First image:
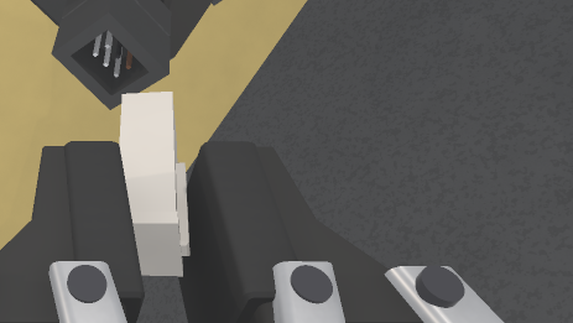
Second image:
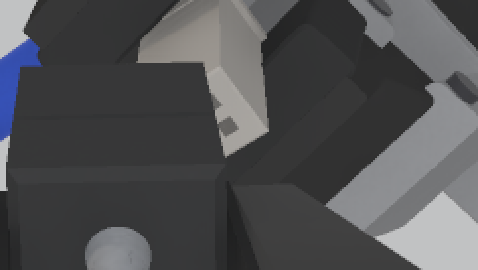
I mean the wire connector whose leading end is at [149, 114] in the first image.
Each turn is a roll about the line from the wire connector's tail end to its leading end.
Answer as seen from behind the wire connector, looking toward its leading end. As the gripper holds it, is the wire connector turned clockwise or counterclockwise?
counterclockwise

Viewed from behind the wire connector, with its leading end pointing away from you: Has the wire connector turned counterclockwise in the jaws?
yes

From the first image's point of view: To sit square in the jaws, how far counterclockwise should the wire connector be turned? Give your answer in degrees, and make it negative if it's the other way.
-13.6
